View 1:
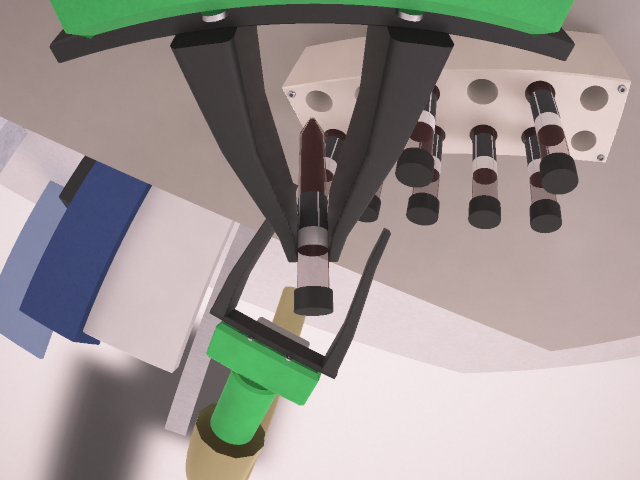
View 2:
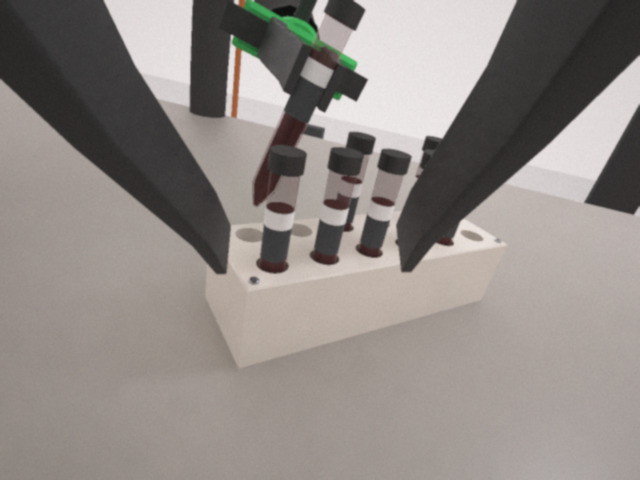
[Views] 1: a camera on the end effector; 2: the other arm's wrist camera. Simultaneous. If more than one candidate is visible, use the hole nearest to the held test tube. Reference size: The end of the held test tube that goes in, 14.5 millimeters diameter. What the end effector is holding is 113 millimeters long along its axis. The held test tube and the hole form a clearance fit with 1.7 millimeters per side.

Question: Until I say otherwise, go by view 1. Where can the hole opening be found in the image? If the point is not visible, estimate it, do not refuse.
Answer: (319, 101)
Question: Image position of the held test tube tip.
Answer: (312, 119)
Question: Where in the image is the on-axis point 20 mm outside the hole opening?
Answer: (309, 122)
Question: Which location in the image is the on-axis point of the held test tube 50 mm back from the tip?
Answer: (312, 188)
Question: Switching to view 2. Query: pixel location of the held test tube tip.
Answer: (255, 205)
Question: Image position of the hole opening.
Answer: (250, 234)
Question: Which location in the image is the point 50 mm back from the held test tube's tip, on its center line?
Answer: (291, 127)
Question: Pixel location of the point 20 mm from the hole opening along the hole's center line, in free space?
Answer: (253, 204)
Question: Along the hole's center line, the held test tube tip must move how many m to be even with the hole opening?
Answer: 0.0188 m
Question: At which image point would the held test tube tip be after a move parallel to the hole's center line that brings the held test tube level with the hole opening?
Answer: (252, 233)
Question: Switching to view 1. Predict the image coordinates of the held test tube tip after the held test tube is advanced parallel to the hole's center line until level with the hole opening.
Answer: (320, 100)
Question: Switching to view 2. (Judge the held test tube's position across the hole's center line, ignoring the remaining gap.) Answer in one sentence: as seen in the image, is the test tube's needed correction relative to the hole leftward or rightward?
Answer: Its needed correction is leftward.
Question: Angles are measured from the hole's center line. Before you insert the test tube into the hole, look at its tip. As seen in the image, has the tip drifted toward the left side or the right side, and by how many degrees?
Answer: The left side, 17 degrees
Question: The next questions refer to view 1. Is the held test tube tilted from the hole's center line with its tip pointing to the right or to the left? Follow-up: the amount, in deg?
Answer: Left, 16°
